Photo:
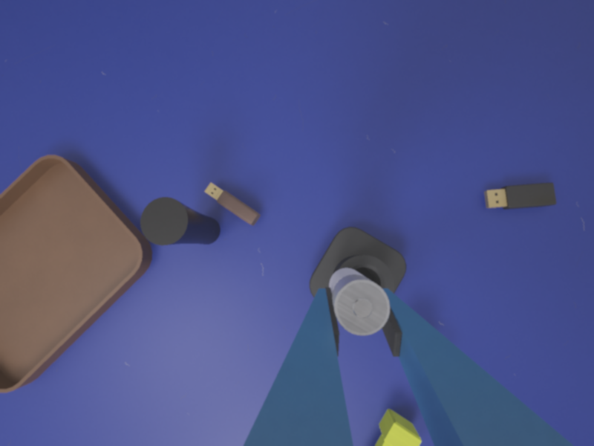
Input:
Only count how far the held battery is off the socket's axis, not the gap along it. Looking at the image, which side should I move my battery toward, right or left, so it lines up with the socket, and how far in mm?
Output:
Right, 10.5 mm
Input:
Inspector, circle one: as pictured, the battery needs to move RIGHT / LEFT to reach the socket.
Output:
Right
